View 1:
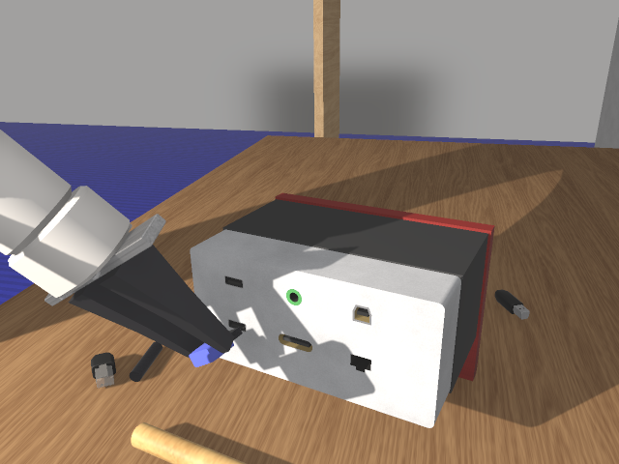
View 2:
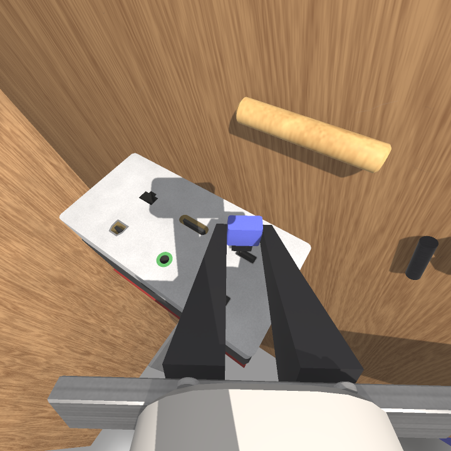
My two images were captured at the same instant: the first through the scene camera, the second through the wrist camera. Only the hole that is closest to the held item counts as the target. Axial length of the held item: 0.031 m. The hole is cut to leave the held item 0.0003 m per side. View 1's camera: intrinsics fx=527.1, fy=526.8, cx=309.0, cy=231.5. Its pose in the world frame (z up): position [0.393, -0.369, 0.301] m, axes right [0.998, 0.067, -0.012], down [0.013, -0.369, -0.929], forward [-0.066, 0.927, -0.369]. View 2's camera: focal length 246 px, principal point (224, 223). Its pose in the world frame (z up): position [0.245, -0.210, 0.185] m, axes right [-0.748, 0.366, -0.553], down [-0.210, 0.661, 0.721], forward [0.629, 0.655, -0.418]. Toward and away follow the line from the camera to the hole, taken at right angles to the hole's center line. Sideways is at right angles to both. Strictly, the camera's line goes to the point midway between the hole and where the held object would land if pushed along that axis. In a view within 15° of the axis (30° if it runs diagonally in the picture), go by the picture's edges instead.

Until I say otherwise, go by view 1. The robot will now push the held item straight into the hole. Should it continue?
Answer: Not yet. Roll the held item 32.3° clockwise, as seen from its tail end. Move the held item 2.3 mm toward the top of the picture and 2.9 mm away from the viewer. Then guide it straight in.
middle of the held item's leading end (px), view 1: (234, 332)
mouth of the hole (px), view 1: (237, 325)
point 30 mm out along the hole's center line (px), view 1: (206, 350)
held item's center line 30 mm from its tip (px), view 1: (201, 357)
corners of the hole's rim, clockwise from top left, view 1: (228, 319), (245, 324), (245, 331), (229, 326)
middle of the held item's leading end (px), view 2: (241, 247)
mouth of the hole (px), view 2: (246, 255)
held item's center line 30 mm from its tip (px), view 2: (245, 223)
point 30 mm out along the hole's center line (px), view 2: (249, 232)
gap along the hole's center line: 7.4 mm
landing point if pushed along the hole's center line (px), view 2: (240, 252)
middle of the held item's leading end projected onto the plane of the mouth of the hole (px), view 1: (241, 326)
